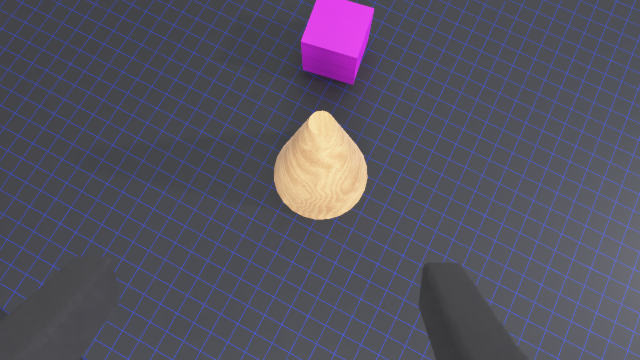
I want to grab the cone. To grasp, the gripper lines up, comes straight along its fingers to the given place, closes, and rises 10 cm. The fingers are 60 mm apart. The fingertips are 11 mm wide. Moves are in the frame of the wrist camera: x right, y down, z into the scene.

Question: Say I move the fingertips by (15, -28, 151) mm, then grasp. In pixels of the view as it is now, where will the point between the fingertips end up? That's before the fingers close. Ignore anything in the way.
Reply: (329, 166)

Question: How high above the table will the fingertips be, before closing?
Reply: 36 mm

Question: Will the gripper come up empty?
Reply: No.

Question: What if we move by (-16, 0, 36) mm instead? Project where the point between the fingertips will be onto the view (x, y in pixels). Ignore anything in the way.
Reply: (224, 254)
